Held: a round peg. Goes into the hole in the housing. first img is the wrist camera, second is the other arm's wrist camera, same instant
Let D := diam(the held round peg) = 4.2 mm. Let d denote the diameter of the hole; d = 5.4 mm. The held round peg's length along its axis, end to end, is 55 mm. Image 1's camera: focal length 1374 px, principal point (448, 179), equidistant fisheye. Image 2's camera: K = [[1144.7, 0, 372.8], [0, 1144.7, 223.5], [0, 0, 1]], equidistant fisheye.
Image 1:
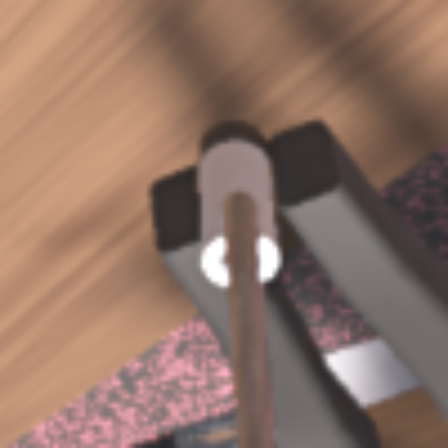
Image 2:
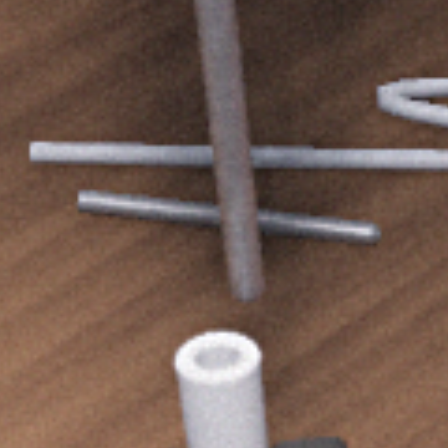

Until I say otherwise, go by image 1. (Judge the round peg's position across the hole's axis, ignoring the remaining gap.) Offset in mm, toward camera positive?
11 mm

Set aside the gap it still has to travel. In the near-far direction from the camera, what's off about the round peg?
It's too near the camera.

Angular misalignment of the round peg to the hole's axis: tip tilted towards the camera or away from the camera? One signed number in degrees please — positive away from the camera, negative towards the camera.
-5

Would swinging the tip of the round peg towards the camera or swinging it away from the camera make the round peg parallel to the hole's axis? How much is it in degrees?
Away, 5 degrees
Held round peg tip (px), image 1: (238, 195)
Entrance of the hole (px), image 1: (240, 262)
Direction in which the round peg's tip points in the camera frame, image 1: [-0.15, -0.71, 0.69]
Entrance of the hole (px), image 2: (217, 354)
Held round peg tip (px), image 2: (249, 300)
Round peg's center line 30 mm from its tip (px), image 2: (222, 71)
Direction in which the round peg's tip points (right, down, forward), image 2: [0.04, 0.84, 0.54]
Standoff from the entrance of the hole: 0 mm
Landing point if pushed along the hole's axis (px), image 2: (249, 301)
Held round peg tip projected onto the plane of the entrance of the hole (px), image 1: (238, 194)
